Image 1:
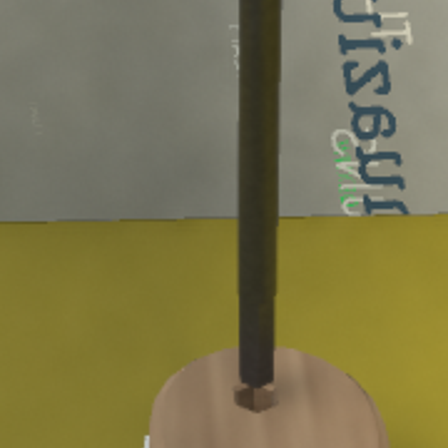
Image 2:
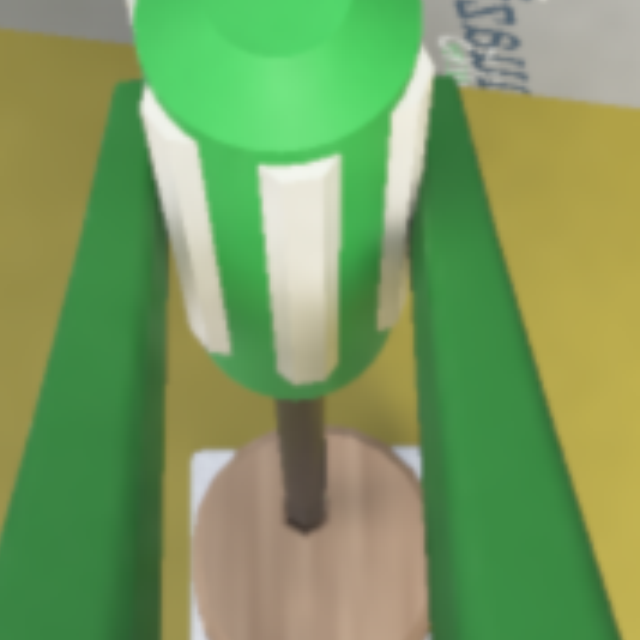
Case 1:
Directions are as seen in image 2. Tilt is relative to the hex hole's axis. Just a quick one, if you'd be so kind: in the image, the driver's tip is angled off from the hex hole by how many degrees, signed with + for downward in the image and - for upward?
-2°
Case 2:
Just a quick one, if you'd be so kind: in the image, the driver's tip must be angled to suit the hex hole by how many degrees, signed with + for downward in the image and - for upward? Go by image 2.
+2°
